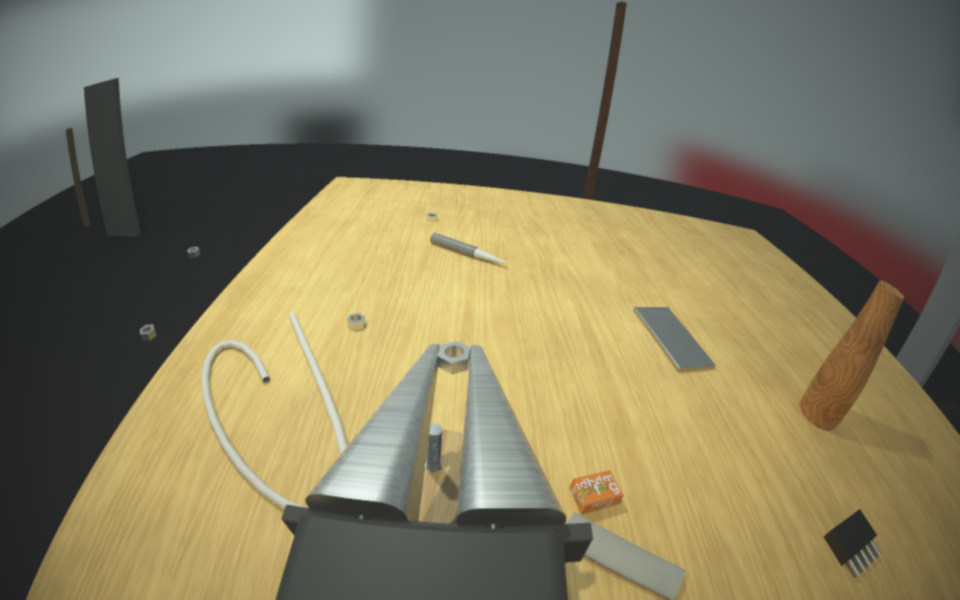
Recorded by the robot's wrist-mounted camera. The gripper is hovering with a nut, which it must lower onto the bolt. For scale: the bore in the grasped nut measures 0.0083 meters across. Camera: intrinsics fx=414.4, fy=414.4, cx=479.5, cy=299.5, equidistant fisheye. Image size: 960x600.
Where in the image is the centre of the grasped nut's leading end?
[454, 363]
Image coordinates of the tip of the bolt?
[434, 429]
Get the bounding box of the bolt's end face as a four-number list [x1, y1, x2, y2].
[426, 423, 442, 435]
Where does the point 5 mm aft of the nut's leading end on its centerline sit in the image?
[454, 354]
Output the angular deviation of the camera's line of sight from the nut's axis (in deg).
49°
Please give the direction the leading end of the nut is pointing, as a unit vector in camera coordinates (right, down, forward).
[0.00, 0.84, 0.54]
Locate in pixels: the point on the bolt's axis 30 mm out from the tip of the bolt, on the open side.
[436, 384]
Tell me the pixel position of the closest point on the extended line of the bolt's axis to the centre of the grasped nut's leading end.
[437, 372]
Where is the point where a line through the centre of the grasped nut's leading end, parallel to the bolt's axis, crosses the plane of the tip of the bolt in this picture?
[449, 419]
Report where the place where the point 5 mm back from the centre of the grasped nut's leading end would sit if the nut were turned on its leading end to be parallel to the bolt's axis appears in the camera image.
[455, 354]
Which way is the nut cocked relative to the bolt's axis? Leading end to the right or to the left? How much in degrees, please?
right, 6°
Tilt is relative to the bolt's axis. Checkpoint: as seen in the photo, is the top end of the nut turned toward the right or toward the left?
left
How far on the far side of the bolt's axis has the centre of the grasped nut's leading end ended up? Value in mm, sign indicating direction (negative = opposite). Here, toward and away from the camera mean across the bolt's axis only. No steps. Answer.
7
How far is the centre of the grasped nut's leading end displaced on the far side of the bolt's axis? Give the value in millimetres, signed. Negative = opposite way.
7
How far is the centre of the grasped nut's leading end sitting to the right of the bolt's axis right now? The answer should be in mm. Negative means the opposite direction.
7
